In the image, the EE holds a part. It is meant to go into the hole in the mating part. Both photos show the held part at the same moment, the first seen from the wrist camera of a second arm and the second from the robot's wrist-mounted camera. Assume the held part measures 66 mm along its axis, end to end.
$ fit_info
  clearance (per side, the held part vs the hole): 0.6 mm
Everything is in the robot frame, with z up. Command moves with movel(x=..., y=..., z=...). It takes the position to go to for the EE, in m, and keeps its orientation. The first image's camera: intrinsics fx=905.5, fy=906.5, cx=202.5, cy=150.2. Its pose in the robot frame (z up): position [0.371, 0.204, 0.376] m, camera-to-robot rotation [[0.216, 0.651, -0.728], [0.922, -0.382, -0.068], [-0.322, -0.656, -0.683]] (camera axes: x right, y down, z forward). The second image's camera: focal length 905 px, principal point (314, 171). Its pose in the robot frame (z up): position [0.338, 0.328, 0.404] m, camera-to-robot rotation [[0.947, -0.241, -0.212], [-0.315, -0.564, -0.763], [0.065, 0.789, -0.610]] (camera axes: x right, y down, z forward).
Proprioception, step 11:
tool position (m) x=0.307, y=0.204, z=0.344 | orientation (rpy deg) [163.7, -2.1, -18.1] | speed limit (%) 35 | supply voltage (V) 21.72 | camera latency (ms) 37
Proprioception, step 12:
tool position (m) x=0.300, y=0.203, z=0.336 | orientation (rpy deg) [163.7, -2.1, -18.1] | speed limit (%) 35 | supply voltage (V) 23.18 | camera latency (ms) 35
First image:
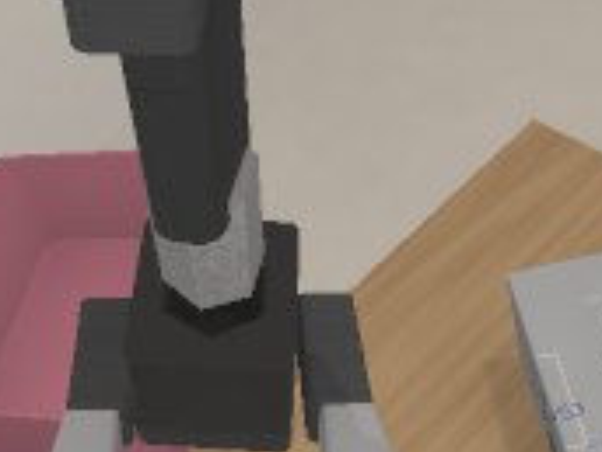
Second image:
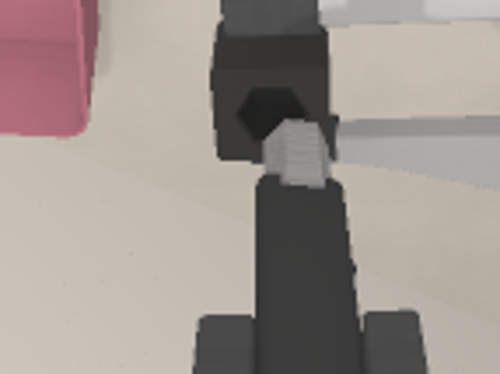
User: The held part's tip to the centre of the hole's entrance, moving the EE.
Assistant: movel(x=0.294, y=0.201, z=0.325)
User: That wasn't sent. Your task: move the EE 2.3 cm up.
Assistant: movel(x=0.300, y=0.203, z=0.359)
